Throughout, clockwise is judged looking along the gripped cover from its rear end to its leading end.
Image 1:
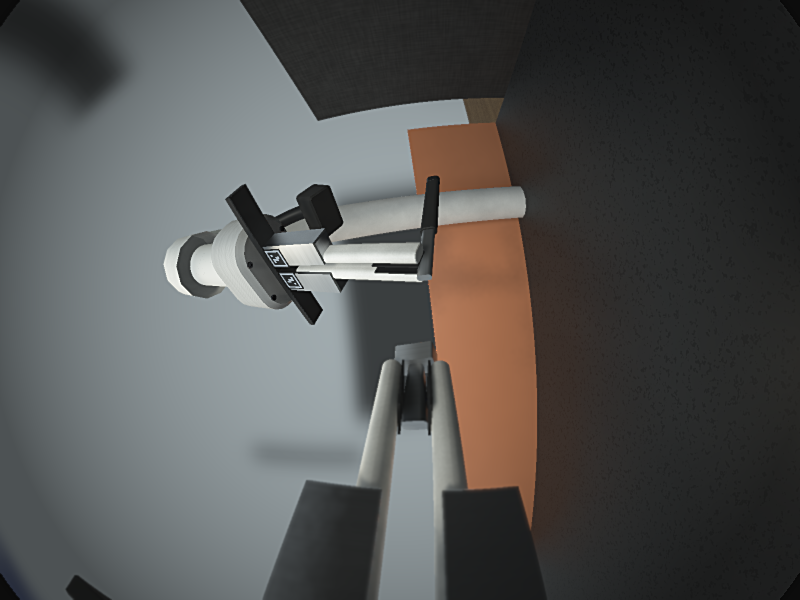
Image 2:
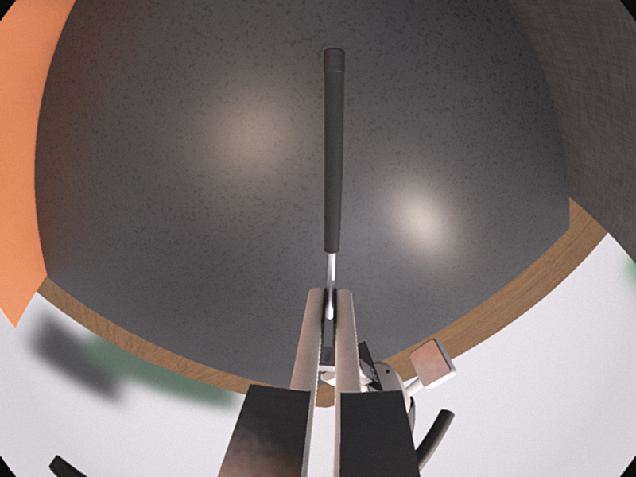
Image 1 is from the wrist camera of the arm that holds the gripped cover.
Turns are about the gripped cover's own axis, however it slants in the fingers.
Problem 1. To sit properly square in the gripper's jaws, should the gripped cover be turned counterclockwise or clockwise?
clockwise
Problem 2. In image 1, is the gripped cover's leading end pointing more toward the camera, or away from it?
away
